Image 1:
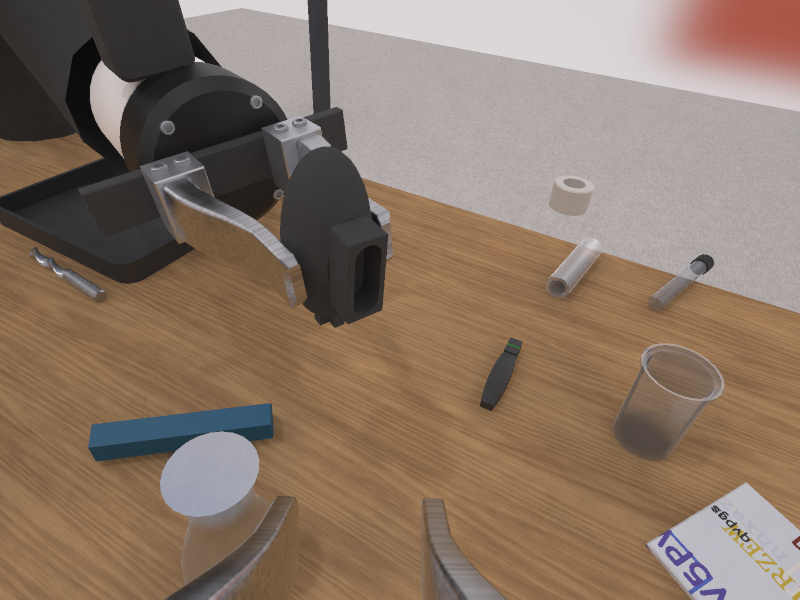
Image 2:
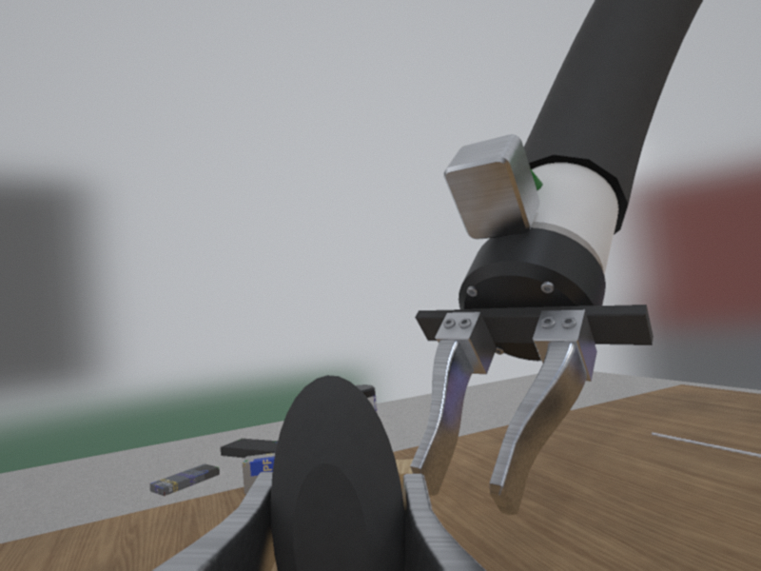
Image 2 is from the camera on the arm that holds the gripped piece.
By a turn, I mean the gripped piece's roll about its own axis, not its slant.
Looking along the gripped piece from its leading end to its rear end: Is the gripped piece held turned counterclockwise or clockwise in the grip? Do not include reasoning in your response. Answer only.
Clockwise
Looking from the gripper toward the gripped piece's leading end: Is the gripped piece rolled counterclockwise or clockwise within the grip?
Counterclockwise
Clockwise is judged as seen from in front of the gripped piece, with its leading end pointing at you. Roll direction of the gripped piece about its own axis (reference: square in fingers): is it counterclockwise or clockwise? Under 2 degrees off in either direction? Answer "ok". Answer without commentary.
Clockwise
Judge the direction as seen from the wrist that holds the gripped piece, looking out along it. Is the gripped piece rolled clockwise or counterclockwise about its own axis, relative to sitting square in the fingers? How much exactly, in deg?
6 degrees counterclockwise
